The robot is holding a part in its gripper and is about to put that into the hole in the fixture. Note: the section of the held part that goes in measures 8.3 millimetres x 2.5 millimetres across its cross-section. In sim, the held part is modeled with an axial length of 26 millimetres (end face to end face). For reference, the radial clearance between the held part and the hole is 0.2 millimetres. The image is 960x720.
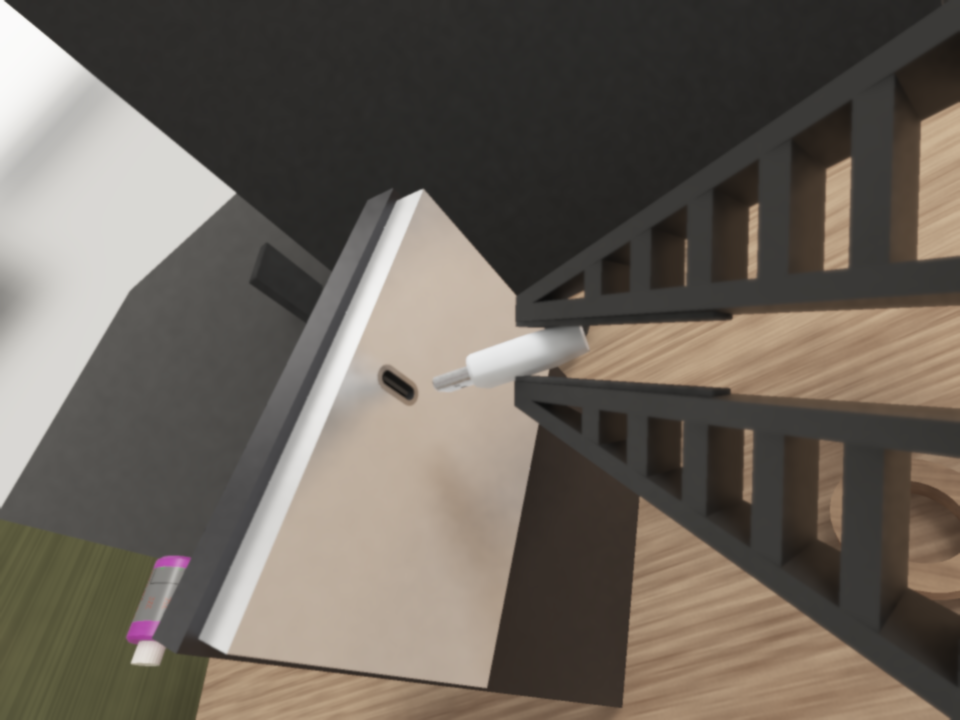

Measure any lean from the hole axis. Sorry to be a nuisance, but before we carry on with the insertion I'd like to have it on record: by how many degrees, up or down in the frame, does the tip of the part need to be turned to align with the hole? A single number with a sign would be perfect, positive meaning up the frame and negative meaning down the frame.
+12°

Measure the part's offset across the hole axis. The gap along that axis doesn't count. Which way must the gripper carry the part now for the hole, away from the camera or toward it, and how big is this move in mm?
Toward the camera, 1.2 mm.

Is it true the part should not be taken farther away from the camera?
Yes

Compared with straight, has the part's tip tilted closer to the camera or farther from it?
Closer to the camera.

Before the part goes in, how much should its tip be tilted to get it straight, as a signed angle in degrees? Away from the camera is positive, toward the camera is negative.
+21°

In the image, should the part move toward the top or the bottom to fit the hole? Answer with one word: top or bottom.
top

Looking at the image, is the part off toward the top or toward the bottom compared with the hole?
It's off toward the bottom of the image.

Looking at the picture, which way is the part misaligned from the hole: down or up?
Down

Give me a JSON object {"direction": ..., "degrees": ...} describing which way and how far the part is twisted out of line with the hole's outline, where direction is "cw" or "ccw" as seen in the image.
{"direction": "ccw", "degrees": 31}

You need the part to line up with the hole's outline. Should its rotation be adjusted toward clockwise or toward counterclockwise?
It should be adjusted toward clockwise.
